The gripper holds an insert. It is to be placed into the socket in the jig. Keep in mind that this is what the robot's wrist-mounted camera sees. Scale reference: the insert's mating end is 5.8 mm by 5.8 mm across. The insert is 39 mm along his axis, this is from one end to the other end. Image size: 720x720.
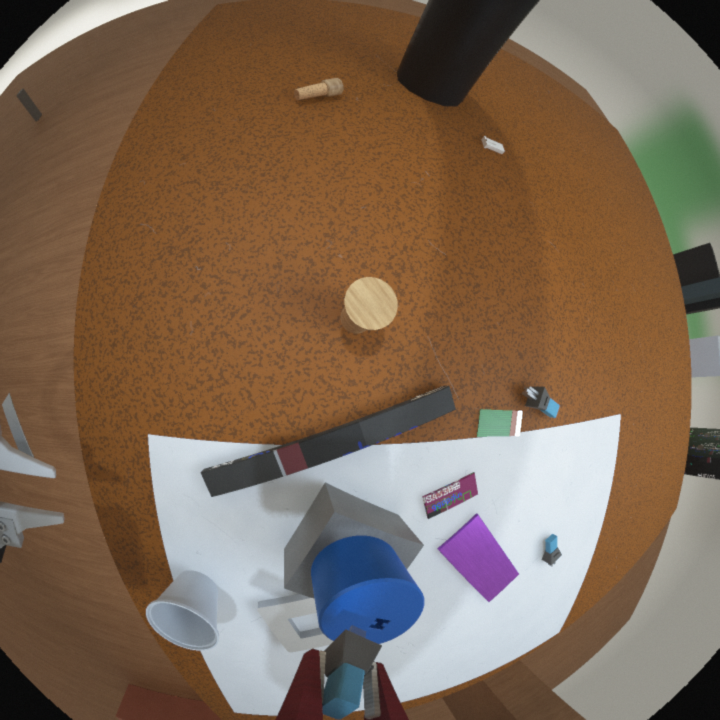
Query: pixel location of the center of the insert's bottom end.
[355, 632]

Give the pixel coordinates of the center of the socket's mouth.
[379, 624]

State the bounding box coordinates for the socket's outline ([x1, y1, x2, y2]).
[369, 618, 388, 629]

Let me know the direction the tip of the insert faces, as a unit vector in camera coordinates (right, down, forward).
[0.10, 0.26, 0.96]

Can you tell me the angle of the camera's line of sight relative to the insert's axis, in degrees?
40°

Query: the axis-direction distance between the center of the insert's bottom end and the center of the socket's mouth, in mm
7.6 mm

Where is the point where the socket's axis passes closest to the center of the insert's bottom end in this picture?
[384, 637]

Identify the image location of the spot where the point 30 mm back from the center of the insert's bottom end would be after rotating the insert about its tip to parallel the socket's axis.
[377, 696]

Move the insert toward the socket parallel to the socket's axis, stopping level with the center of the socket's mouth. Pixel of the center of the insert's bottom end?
[350, 618]

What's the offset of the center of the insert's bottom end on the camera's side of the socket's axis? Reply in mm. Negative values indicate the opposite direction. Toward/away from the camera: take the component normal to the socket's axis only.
9.0

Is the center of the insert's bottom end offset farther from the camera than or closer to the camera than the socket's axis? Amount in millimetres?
Closer, 9.0 mm

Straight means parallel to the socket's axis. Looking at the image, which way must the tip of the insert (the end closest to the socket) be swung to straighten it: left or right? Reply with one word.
left

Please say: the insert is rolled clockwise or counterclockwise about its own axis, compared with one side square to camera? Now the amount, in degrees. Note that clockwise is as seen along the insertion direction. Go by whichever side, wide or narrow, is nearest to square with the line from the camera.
Unclear from this view: somewhere between 29° clockwise and 1° counterclockwise. A closer look or another angle would help.

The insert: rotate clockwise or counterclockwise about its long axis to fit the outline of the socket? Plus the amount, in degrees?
Hard to tell from this view: somewhere between 4° clockwise and 26° counterclockwise. I'd look again from closer, or from another side.

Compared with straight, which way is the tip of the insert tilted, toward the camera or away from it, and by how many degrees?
Away from the camera, 15°

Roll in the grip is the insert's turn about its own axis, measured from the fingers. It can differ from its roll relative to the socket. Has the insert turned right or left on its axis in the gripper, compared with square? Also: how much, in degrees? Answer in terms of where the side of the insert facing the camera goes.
Unclear from this view: somewhere between 24° left and 5° right. I'd look again from closer, or from another side.

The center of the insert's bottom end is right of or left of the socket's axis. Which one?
Left

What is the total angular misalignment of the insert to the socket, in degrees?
21°
